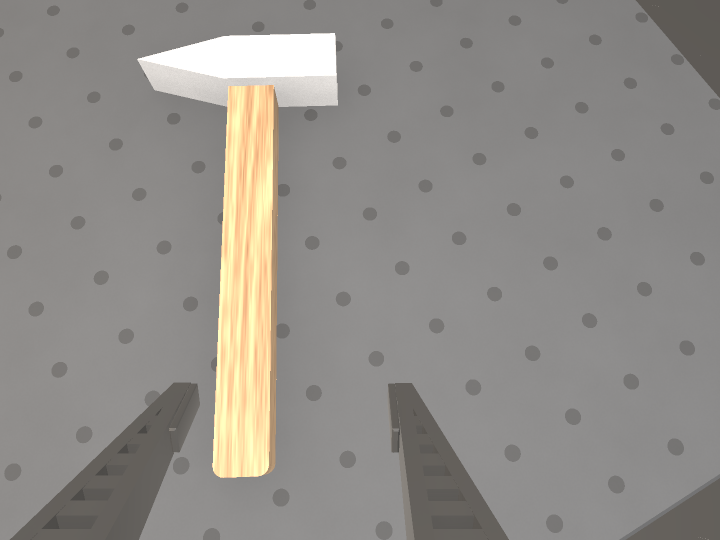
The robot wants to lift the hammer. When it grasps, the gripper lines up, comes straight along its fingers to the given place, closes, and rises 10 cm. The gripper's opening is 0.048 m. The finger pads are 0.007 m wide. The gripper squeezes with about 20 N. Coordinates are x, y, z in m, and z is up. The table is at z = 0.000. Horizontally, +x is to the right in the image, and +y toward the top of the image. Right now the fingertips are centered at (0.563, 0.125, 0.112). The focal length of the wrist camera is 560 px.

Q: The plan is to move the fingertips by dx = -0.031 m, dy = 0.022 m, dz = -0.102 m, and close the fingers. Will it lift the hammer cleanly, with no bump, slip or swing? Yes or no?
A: No

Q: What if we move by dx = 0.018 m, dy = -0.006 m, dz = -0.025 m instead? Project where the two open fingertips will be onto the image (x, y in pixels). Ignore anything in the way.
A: (282, 421) and (445, 421)

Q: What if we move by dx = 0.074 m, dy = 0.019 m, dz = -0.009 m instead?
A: (478, 329) and (648, 329)
